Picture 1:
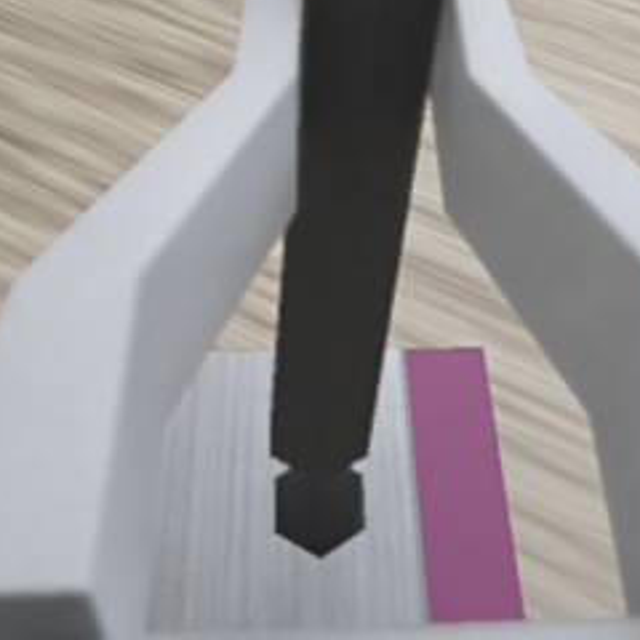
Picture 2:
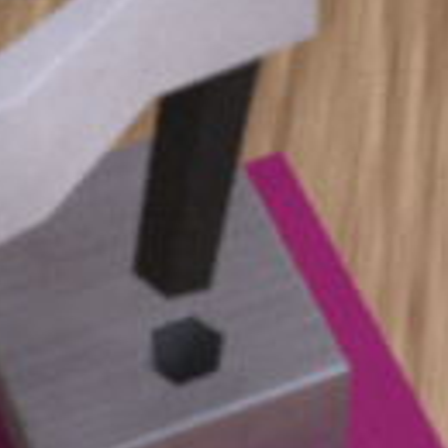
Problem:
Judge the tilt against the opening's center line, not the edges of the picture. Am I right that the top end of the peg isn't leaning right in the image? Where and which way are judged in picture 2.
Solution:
No
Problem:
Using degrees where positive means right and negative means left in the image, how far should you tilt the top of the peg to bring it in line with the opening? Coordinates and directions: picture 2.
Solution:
-11°
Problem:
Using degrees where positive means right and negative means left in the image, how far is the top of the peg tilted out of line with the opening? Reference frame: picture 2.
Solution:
11°
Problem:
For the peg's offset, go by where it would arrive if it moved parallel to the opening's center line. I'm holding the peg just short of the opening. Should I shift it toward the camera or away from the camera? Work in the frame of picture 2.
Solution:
I should shift it toward the camera.
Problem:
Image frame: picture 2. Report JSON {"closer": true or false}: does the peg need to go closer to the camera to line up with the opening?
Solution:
{"closer": true}
